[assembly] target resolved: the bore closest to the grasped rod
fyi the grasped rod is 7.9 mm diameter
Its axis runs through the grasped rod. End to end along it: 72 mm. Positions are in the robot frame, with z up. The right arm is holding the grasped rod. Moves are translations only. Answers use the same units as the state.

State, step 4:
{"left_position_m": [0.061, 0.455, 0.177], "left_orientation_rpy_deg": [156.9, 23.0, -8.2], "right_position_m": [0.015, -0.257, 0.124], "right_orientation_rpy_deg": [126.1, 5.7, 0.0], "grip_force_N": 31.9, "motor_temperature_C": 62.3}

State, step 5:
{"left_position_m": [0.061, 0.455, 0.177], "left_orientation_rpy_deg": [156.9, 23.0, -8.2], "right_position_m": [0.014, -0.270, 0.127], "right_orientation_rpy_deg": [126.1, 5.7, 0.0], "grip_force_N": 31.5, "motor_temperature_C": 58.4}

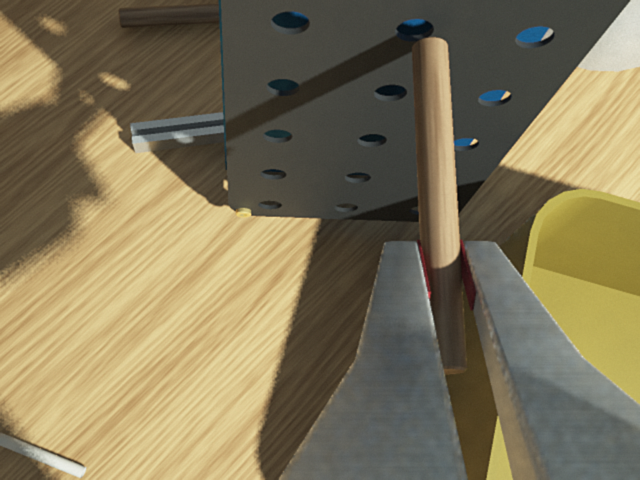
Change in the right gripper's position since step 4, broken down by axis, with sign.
[-0.001, -0.013, 0.003]
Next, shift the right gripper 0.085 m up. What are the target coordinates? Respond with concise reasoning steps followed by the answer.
Now at [0.014, -0.270, 0.127]
Move by [0.000, 0.000, 0.085]
x: 0.014 + 0.000 = 0.014
y: -0.270 + 0.000 = -0.270
z: 0.127 + 0.085 = 0.212
Answer: [0.014, -0.270, 0.212]
